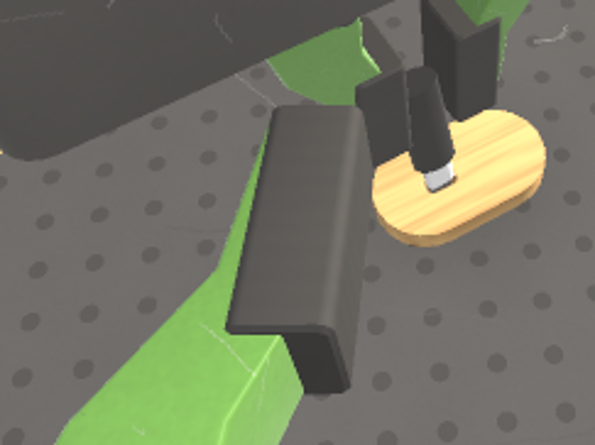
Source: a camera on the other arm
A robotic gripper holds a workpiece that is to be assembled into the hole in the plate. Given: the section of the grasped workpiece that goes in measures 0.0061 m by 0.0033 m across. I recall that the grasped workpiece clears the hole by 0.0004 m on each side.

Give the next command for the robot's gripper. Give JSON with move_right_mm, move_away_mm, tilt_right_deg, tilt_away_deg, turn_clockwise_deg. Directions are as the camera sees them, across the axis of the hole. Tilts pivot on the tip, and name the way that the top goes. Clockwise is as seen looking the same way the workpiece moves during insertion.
{"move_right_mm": 0.0, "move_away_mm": 0.0, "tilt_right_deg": 8, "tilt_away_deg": -6, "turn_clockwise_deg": 2}
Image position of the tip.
x=439, y=178
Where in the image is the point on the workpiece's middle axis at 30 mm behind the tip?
x=412, y=82
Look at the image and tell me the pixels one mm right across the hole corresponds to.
4.8
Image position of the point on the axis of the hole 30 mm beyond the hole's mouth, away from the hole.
x=435, y=95
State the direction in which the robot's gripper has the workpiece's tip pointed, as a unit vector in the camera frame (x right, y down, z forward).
[0.12, 0.65, 0.75]
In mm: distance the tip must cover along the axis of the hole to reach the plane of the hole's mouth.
0.5 mm
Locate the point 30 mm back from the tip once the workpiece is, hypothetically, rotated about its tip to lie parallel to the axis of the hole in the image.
x=435, y=94
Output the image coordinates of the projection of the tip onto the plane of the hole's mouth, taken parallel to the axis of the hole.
x=439, y=180
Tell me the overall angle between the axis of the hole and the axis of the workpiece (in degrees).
9.8°
